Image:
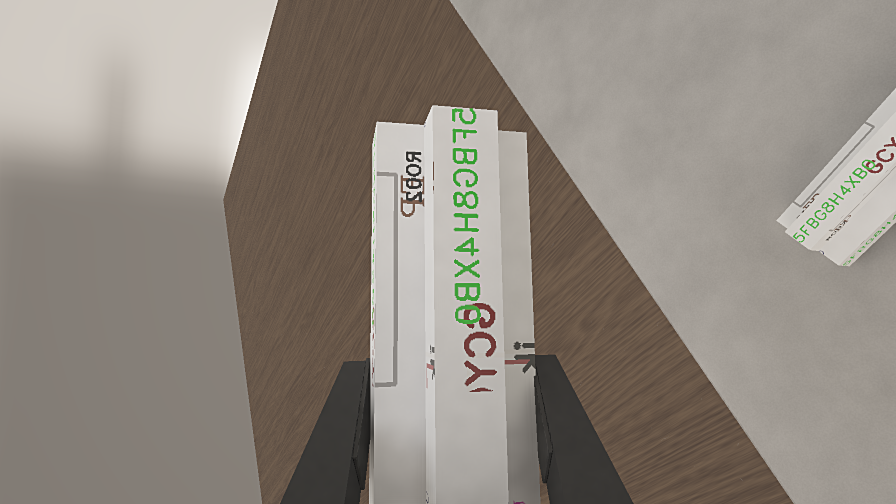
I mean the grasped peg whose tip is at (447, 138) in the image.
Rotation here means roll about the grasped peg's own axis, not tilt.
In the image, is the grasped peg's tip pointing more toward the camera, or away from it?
away
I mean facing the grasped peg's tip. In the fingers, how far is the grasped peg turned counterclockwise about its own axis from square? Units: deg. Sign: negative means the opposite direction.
12
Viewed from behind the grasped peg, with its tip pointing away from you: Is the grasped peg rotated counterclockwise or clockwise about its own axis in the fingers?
clockwise
